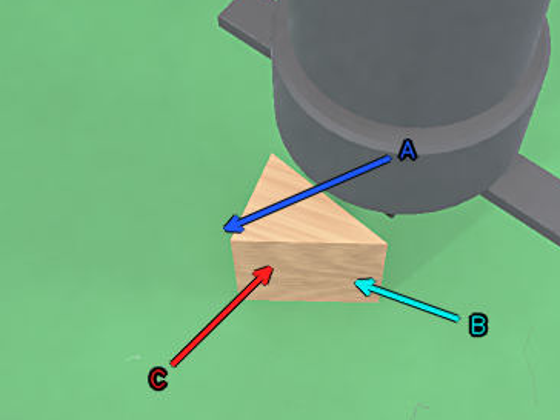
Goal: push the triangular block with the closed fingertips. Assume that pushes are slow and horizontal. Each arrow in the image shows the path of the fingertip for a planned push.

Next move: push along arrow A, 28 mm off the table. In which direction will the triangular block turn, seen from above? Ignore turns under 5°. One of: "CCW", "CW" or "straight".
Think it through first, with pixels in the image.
The push goes from (388, 158) to (227, 228).
In the image, it goes mostly left.
The center of mass is at (297, 244). Projected to the push's height, it's at (296, 235).
The push's line passes above the center of mass.
Pushing left, above the center of mass, turns it counterclockwise.
Answer: CCW
